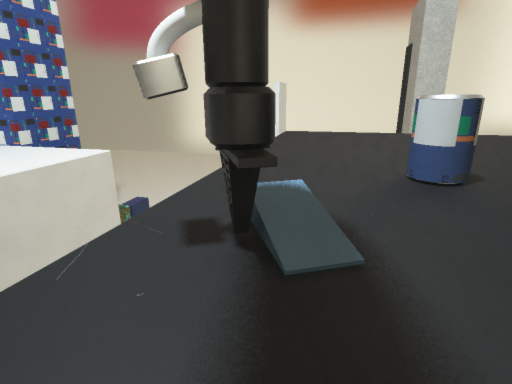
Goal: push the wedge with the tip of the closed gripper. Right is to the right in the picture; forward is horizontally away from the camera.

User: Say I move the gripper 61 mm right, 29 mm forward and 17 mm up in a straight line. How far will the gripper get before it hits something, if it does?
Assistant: About 10 mm
